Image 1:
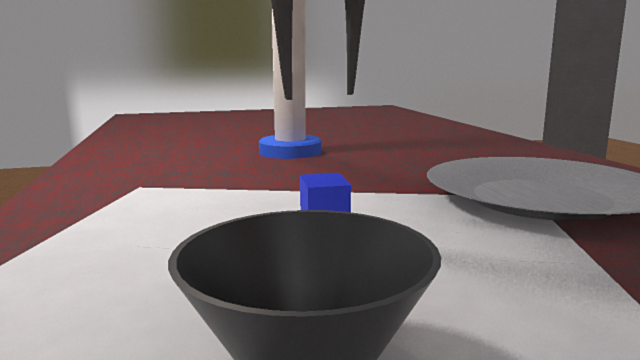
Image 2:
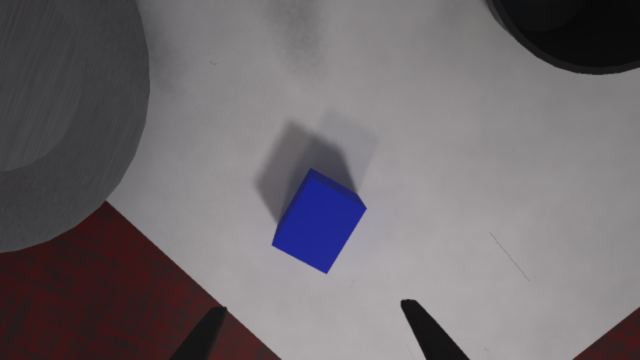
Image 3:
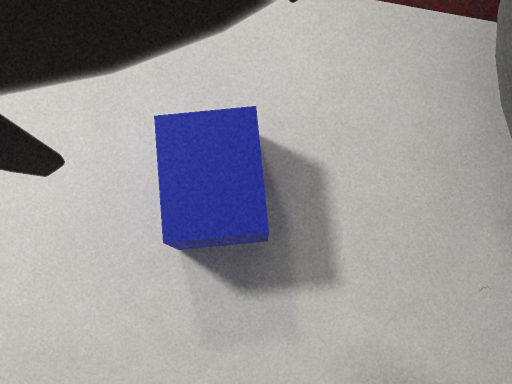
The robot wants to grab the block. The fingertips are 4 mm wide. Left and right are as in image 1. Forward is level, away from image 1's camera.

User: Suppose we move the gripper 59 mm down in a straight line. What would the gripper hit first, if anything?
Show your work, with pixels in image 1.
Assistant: Path of the gripper's tip: [321, 97] to [321, 166]
Height above the table: 105 mm to 46 mm
Nothing is in the way.
Answer: Nothing
